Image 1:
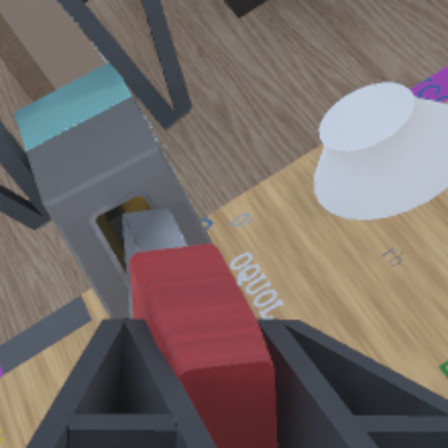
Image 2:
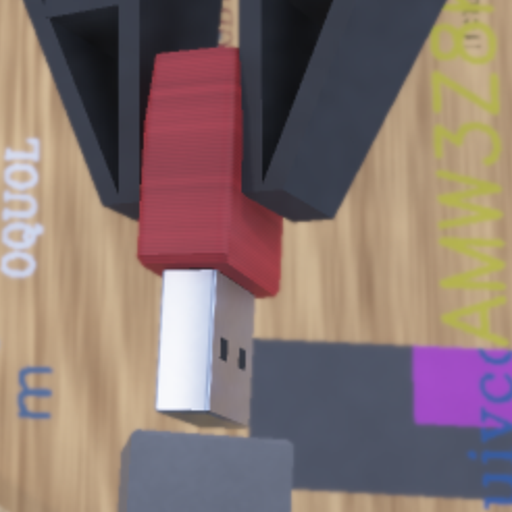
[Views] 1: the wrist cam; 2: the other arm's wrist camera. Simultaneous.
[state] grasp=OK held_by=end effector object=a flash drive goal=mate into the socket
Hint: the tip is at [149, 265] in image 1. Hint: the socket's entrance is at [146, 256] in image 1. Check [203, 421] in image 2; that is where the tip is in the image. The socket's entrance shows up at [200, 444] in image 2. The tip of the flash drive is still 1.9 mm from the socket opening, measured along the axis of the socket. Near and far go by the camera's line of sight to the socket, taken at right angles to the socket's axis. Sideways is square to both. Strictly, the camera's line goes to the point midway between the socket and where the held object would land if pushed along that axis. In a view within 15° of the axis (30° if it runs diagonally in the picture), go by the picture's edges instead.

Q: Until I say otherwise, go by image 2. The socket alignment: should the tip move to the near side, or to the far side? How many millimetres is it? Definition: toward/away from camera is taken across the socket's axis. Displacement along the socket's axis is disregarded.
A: 0.1 mm to the far side
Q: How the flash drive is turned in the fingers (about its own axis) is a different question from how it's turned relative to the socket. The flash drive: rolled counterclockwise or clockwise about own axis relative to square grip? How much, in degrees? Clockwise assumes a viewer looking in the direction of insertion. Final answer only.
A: 8° counterclockwise
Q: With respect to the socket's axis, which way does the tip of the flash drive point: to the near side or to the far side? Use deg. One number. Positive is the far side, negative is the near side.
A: 0
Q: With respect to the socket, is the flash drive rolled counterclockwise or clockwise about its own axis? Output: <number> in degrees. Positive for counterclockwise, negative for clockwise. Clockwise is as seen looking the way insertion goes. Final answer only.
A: -22
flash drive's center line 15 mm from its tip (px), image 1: [185, 348]
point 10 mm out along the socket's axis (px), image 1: [169, 308]
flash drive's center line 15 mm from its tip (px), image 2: [212, 247]
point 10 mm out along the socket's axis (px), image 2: [206, 327]
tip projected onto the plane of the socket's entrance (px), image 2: [201, 444]
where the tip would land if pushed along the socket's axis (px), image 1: [145, 256]
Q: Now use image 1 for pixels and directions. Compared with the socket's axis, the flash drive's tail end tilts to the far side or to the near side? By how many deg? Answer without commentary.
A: 0°
